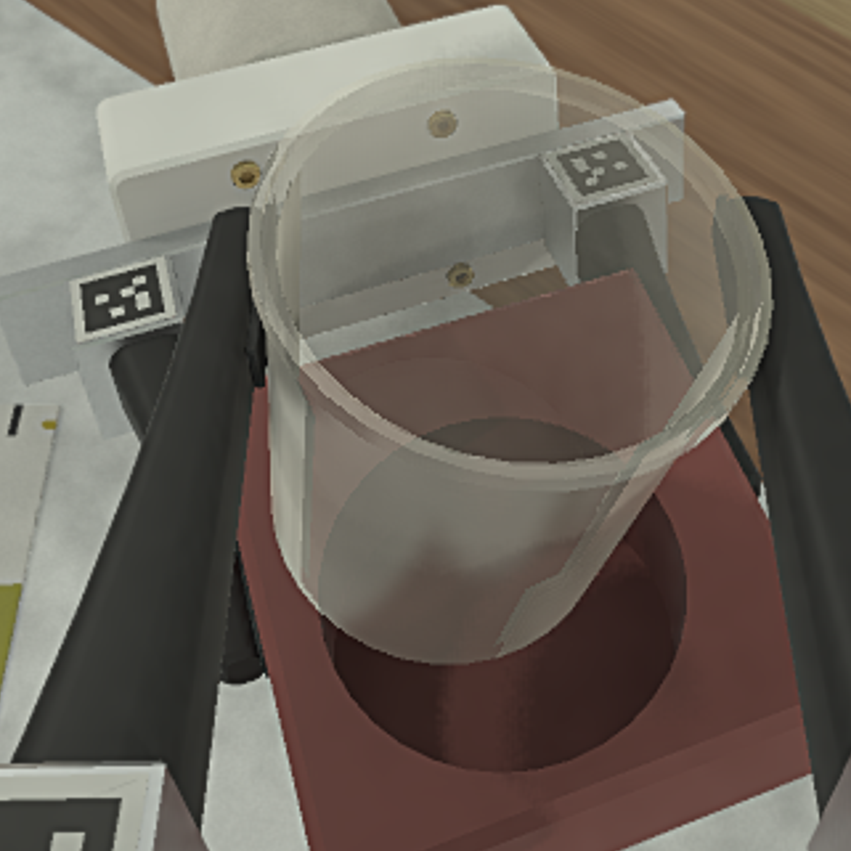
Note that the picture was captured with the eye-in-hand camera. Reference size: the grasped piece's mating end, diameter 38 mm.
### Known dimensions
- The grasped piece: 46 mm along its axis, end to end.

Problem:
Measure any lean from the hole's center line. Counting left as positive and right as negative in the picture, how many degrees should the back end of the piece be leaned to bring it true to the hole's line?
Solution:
11°
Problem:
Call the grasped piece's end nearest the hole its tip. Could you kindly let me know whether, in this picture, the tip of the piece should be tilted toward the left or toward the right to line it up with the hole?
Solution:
The tip should be tilted toward the right.
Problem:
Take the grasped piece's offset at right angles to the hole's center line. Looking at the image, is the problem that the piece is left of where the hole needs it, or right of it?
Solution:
It's left of it.
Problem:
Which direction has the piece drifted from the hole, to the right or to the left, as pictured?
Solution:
It has drifted to the left.
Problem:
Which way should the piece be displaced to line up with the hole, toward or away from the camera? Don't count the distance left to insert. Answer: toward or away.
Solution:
toward
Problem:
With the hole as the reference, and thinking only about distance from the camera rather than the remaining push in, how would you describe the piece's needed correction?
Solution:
Closer to the camera
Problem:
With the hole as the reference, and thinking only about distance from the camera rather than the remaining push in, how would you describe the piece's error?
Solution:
Further from the camera than the target
